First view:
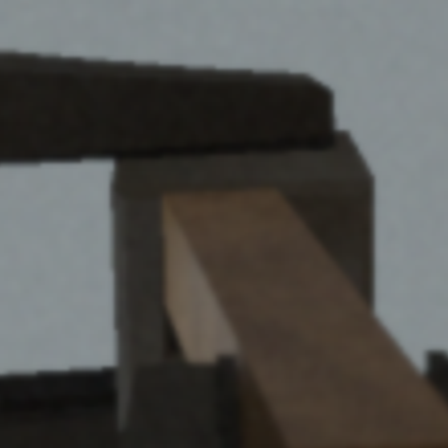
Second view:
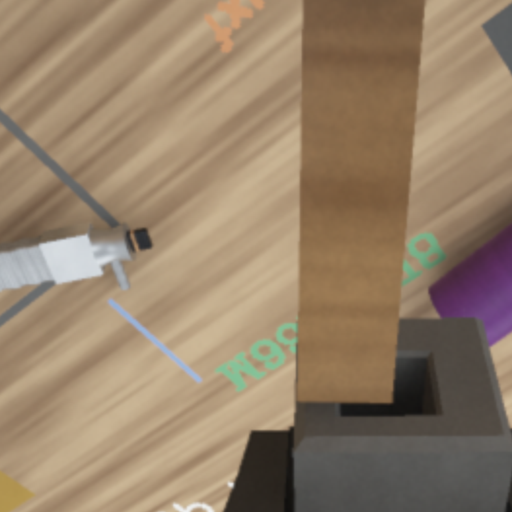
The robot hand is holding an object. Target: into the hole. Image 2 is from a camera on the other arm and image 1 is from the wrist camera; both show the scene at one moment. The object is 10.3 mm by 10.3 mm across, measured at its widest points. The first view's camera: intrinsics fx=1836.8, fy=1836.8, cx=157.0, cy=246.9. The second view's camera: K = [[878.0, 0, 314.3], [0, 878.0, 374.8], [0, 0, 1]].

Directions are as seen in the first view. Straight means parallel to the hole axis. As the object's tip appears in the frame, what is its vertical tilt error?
Tip tilted up
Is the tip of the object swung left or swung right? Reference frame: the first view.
It's swung left.
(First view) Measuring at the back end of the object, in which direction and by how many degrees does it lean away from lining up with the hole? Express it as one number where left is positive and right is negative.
-7°
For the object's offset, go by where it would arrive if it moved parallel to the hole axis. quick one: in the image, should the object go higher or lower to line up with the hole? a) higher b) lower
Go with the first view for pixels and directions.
b
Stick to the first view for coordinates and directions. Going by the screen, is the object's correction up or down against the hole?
The correction is down on the screen.
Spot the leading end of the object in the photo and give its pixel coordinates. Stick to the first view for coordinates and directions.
x=220, y=246
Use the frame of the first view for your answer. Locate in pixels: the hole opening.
x=226, y=296
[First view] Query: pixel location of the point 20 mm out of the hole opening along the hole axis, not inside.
x=232, y=357
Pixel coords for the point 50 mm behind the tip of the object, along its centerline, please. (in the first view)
x=328, y=435
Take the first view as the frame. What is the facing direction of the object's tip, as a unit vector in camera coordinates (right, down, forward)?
[-0.11, -0.24, 0.96]
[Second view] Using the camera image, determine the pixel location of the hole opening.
x=385, y=381
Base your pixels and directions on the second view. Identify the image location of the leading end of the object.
x=343, y=378
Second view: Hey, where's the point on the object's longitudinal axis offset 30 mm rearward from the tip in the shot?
x=355, y=112
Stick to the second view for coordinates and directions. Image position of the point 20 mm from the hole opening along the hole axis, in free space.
x=394, y=227
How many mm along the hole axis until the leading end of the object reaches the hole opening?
0.9 mm
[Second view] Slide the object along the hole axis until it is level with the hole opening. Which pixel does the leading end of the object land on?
x=342, y=384
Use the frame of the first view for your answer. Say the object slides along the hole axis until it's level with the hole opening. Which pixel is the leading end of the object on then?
x=220, y=244
